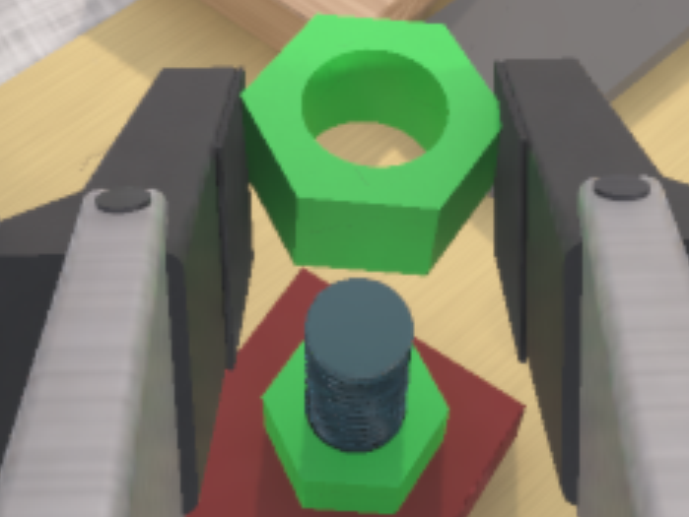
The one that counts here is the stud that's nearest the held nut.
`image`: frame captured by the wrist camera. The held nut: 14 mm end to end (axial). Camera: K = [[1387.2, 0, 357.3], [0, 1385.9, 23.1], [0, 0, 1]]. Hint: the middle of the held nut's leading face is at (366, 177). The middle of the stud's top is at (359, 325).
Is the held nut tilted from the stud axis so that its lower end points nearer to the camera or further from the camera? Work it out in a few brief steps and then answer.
If it were straight, the held nut would be seen about 30° from end-on
It's seen about 35° from end-on
Its upper end leans 35 - 30 = 5° further from the camera, so its lower end points nearer to the camera
Final answer: nearer
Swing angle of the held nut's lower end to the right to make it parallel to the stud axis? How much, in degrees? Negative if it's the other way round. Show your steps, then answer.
Lower end at (366, 177)
10 mm back along its center line: (372, 125)
If it were straight, that would be at (368, 132)
The difference has a component of 3.5 px to the right
At about 8.97 px/mm, that's 3.5 / 8.97 = 0.4 mm
Its upper end leans asin(0.4 / 10) = 2° that way, so its lower end points to the left
Final answer: 2
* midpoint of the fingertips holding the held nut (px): (371, 161)
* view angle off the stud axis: 24°
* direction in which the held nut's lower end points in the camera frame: [-0.06, 0.66, 0.75]
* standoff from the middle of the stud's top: 41.4 mm
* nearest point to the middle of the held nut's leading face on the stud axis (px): (366, 177)
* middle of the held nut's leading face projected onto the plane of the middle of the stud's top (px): (359, 325)
